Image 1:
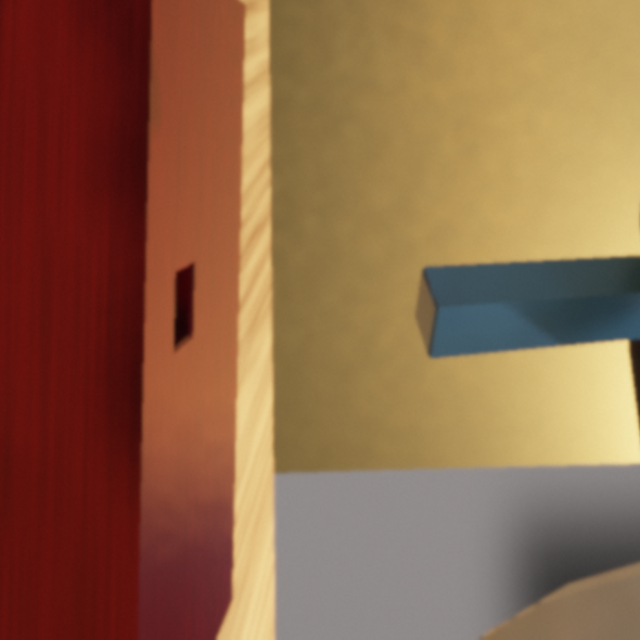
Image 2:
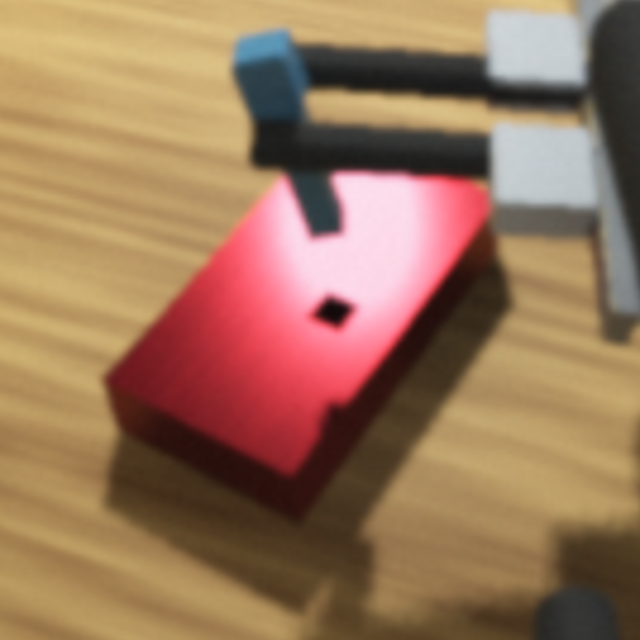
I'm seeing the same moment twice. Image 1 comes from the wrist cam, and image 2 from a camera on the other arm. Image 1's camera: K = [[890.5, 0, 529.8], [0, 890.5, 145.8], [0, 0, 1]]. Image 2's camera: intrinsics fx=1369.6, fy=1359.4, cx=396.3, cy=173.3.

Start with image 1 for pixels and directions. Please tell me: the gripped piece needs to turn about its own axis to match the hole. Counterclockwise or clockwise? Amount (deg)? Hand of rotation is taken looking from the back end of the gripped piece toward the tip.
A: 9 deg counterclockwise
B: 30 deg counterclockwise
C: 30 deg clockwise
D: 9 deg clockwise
C
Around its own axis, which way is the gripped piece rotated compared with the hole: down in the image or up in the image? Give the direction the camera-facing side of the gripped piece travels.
Down
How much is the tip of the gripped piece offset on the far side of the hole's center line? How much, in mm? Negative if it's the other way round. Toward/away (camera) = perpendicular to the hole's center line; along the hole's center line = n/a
-1
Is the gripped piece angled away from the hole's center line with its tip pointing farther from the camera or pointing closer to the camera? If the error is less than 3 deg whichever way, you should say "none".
Closer
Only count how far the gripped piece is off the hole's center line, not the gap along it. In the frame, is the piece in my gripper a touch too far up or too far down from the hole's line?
down
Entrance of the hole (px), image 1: (184, 305)
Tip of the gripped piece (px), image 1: (424, 312)
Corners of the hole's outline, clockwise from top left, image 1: (176, 274), (194, 265), (192, 334), (174, 350)
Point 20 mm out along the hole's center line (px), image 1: (341, 305)
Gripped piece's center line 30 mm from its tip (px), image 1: (623, 297)
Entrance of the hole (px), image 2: (333, 311)
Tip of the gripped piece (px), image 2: (329, 227)
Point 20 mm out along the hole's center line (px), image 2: (327, 259)
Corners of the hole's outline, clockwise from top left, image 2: (328, 292), (359, 306), (339, 331), (307, 317)
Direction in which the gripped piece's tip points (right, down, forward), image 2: [0.25, 0.75, 0.61]
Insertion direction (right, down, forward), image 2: [0.04, 0.71, 0.71]
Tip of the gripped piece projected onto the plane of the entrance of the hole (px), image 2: (337, 310)
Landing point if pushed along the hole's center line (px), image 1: (183, 313)
